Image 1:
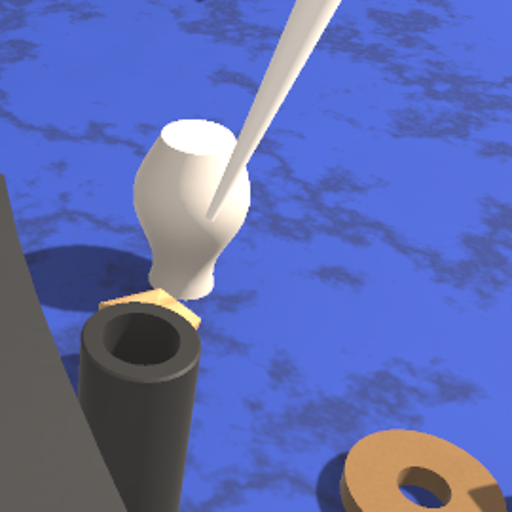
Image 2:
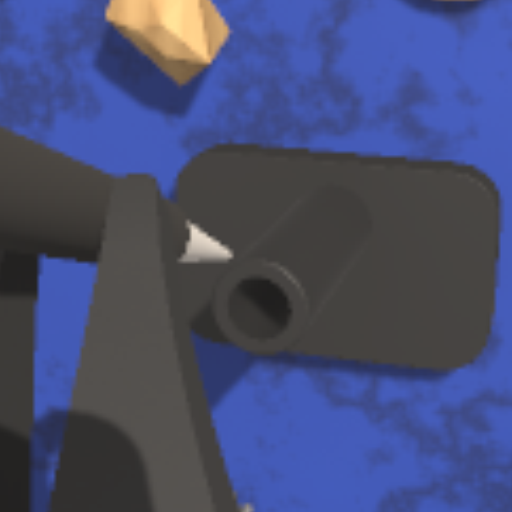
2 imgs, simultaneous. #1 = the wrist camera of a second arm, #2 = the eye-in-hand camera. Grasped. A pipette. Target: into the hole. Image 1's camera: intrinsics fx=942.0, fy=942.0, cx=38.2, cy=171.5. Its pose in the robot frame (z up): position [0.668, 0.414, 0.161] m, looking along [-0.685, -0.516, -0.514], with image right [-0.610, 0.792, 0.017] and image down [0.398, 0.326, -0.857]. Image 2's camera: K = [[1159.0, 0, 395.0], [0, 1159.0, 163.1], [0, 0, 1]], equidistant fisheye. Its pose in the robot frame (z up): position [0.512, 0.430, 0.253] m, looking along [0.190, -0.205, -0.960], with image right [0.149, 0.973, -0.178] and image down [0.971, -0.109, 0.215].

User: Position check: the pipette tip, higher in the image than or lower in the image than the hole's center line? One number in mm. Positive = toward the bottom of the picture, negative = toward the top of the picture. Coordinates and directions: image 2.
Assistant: -14.4
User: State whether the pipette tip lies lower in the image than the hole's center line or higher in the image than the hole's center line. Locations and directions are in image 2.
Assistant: higher
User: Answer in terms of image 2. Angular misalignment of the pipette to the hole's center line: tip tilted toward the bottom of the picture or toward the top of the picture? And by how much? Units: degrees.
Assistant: 20° down
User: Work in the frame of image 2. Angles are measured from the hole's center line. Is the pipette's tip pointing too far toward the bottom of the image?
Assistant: Yes
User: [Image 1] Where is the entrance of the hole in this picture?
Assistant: (140, 338)
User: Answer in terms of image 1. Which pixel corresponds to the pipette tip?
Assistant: (209, 218)
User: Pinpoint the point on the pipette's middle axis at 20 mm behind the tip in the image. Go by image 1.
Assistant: (268, 100)
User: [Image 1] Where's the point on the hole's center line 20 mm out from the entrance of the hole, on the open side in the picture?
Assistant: (151, 227)
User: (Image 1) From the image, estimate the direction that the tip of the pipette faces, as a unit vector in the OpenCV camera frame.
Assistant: [-0.36, 0.86, 0.36]
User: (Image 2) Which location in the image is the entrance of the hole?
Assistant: (258, 308)
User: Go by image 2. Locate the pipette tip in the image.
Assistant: (227, 255)
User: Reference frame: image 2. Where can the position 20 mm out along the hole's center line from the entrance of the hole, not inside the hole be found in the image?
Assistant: (223, 349)
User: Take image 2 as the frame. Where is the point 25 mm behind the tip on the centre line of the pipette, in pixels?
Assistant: (196, 246)
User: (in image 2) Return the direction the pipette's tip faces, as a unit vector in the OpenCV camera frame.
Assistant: [0.03, 0.13, 0.99]
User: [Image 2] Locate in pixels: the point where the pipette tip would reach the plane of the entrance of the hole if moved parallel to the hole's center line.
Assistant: (254, 230)
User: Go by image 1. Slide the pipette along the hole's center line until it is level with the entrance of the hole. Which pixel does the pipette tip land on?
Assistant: (199, 296)
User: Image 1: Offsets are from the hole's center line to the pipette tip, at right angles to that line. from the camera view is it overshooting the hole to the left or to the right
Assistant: to the right
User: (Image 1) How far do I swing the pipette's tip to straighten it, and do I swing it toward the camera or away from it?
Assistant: 12°, away from the camera
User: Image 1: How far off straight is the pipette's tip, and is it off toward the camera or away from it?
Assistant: 12°, toward the camera
